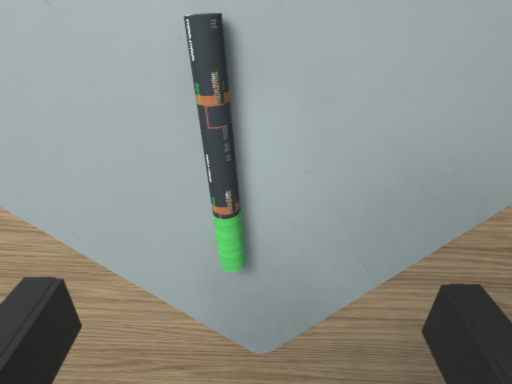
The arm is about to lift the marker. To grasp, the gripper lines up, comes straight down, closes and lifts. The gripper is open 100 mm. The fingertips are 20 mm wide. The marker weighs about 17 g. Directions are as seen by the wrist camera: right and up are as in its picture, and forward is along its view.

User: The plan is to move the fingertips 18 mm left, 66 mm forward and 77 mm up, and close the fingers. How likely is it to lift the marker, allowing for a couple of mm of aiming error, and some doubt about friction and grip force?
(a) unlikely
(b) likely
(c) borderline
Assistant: b

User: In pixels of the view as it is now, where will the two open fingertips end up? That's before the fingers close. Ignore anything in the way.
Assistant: (112, 96) and (319, 100)

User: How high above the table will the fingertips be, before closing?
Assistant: 5 mm

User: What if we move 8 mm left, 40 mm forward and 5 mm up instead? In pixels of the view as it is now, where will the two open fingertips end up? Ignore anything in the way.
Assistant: (108, 256) and (356, 260)

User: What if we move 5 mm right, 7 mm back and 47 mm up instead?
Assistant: (77, 129) and (463, 136)

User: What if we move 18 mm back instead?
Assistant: (29, 330) and (472, 337)
